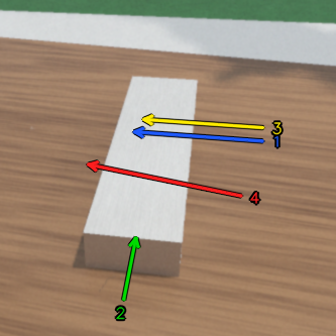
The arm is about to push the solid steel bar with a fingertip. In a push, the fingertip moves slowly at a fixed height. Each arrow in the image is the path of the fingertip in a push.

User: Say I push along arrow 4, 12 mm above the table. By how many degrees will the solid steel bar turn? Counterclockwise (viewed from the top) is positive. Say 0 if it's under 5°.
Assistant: -41
